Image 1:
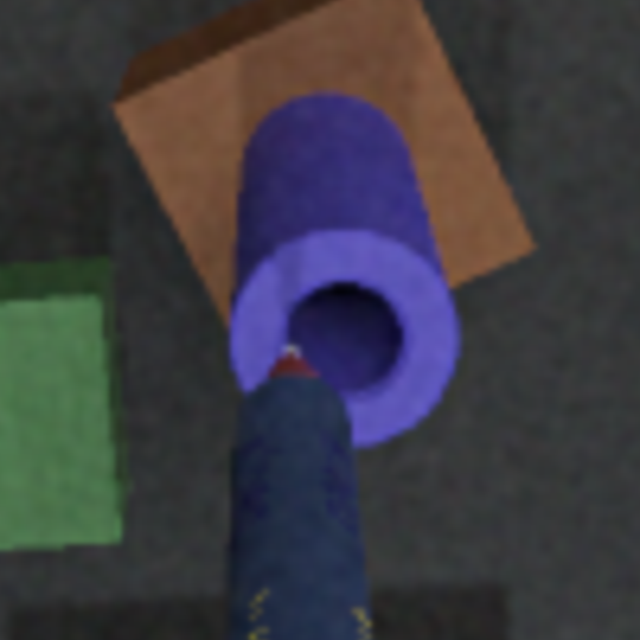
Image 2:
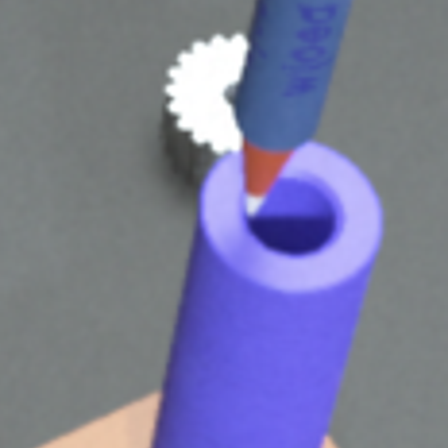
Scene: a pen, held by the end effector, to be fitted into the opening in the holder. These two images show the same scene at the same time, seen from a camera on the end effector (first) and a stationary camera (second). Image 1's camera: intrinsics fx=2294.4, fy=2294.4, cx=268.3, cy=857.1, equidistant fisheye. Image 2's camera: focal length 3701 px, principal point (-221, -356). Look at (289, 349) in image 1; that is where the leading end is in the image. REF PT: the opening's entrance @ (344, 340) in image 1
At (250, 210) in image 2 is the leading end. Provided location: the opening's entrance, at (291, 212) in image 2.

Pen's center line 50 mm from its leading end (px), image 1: (296, 552)
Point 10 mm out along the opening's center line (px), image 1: (347, 369)
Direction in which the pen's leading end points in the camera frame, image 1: [0.00, -0.52, 0.85]
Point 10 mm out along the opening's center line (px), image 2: (301, 168)
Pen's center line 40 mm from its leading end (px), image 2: (295, 33)
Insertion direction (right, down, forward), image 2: [-0.03, 0.67, 0.75]
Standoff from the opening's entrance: 1.5 mm
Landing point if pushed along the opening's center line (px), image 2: (248, 216)
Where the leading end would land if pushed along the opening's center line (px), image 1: (289, 345)
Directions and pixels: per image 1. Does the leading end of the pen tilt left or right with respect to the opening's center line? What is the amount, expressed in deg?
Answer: 0 degrees
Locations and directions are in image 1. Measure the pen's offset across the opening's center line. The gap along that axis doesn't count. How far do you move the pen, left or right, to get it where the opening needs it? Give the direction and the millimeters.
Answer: 5.4 mm right
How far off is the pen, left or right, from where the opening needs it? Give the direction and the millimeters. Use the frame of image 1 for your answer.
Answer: 5.4 mm left
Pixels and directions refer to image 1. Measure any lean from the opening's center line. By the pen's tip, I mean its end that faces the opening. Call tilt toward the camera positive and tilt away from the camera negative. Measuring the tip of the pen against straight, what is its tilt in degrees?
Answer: +2°
